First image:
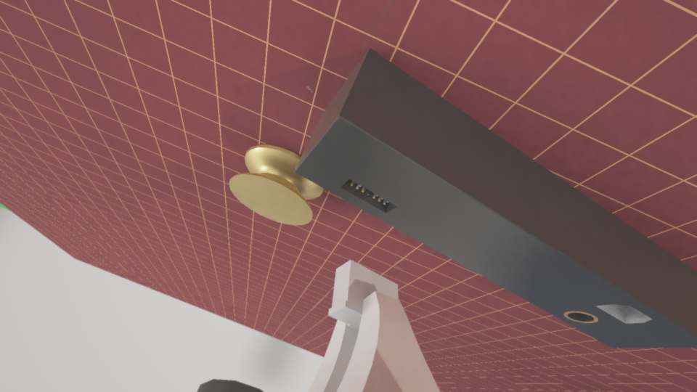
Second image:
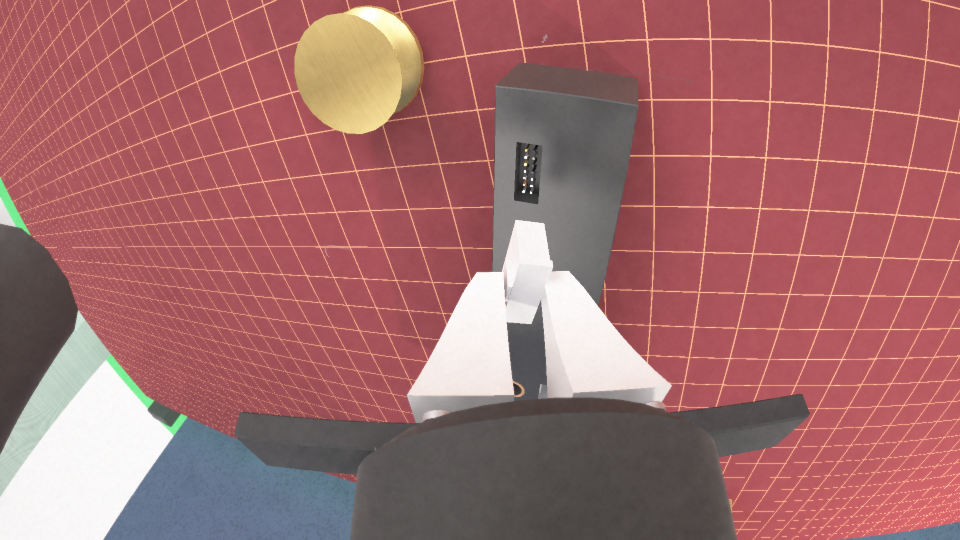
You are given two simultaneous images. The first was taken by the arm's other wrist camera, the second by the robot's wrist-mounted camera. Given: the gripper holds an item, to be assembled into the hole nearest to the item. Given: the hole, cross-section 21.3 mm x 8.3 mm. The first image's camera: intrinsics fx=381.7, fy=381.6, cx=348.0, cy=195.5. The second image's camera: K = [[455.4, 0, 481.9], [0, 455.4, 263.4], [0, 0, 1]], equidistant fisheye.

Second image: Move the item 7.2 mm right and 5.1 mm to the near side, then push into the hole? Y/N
No. That move goes the wrong way. Tilt the item's back end 19 deg left, pivoting on its leading end. Turn it 10 deg counterclockwise, as seen from its back end. Shift the item 7.2 mm left and 5.1 mm to the near side. Then guide it straight in.
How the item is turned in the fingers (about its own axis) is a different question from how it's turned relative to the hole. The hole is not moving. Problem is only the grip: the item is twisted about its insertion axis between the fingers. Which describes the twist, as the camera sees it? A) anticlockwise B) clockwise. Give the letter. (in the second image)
B
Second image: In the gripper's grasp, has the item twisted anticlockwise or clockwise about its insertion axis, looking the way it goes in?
Clockwise
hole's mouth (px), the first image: (368, 196)
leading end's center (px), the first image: (367, 276)
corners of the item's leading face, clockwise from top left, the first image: (336, 268), (350, 258), (397, 283), (382, 291)
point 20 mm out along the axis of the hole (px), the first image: (352, 243)
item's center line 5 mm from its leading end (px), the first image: (366, 289)
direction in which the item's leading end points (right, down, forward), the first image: [0.08, -0.72, 0.69]
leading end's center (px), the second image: (521, 249)
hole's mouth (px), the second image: (527, 174)
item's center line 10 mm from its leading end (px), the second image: (524, 276)
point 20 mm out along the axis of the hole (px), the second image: (512, 205)
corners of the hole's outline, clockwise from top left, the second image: (516, 141), (542, 145), (538, 204), (513, 200)
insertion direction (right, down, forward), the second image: [0.30, -0.60, 0.74]
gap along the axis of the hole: 30.3 mm
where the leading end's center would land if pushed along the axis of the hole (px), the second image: (542, 195)
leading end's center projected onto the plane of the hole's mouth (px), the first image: (391, 200)
